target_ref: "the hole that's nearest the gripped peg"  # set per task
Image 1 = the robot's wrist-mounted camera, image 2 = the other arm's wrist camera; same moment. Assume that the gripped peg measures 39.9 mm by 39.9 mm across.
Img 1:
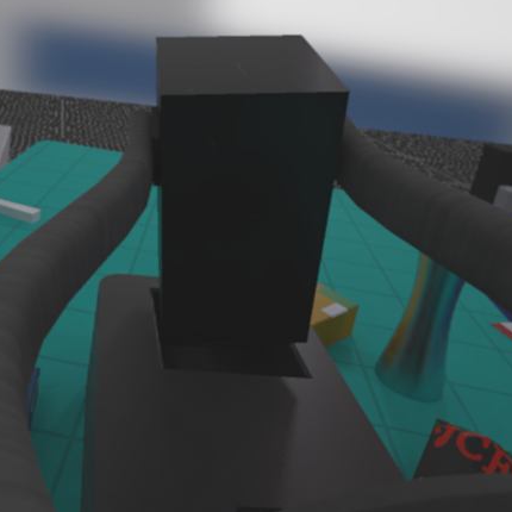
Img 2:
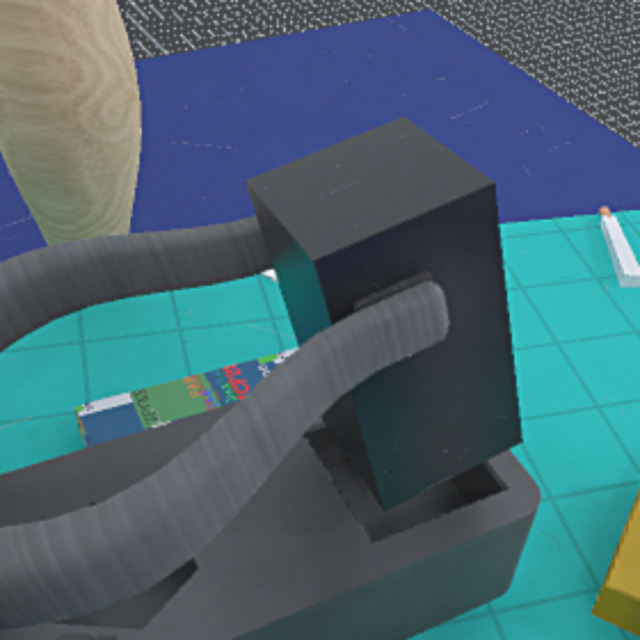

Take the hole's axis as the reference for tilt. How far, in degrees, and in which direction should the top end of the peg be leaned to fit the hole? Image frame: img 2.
16° to the right
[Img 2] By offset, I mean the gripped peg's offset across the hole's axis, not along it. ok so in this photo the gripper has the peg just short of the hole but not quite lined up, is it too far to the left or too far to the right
too far to the right
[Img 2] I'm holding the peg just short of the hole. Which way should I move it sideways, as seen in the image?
Left.
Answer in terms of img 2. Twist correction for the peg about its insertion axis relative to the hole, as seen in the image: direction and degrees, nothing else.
counterclockwise 3°
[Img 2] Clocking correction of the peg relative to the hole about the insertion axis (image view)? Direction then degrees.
CCW 3 deg
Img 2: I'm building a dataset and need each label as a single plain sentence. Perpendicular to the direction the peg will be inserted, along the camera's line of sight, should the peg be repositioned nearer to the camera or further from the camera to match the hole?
It should be repositioned nearer to the camera.
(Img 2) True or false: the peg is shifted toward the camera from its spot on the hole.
False
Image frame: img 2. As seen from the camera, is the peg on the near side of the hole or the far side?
far
